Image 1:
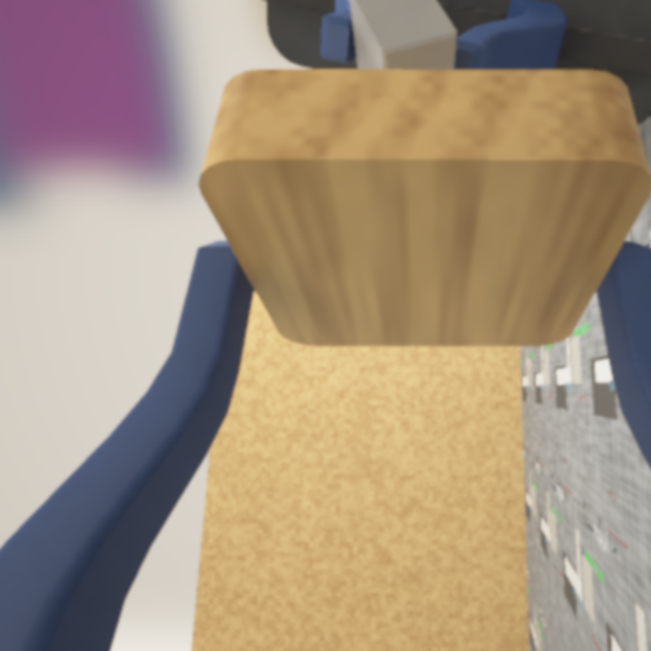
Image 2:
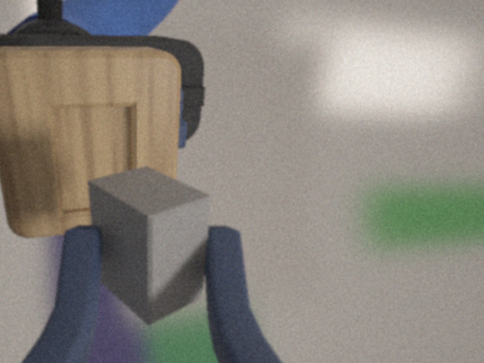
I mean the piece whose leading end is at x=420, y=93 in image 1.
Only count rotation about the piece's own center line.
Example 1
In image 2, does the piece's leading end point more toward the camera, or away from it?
Away
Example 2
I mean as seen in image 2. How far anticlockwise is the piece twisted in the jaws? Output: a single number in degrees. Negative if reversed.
-0.2
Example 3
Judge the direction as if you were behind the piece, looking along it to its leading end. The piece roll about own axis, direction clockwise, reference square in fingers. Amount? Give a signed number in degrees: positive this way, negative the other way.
0.2
